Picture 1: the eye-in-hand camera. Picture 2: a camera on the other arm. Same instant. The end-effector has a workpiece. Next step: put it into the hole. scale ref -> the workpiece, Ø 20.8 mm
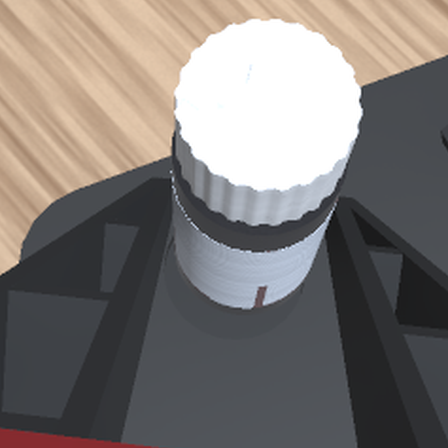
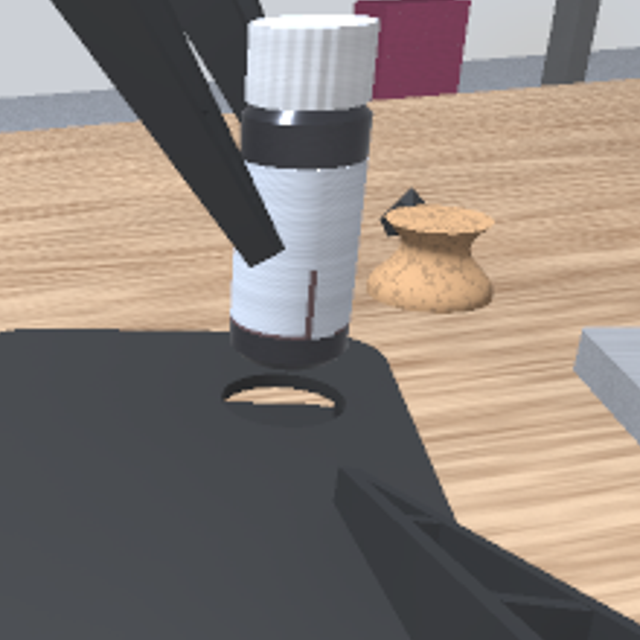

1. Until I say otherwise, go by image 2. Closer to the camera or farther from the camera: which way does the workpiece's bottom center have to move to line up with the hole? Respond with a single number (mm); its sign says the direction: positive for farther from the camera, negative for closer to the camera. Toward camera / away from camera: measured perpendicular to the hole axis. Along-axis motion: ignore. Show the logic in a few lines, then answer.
Image 2: bottom at (286,351), hole at (282,399)
Image 1: bottom at (242,250), hole at (234,269)
Let g be the gap along the axis, d the offset away from image 2's camera, and s the offset to the right in image 2
s ≈ 0.0 mm
In image 2 it looks 8.8 mm out along the axis: 0.9 g + 0.44 d = 8.8
In image 1 it looks 0.8 mm across the axis (right is positive): -0.91 d - 0.41 s = 0.8
Solving: g = 10.2 mm, d = -0.9 mm
=> +0.9
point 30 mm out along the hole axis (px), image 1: (243,211)
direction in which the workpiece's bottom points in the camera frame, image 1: [0.03, 0.36, 0.93]
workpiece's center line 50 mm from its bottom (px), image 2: (310,64)
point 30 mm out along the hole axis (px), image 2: (295,245)
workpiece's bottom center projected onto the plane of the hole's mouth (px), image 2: (282,401)
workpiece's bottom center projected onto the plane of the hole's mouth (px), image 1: (239,268)
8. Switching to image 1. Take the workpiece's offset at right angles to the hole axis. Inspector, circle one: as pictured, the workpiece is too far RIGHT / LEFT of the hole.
Right
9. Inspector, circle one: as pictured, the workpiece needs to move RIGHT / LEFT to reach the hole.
Left
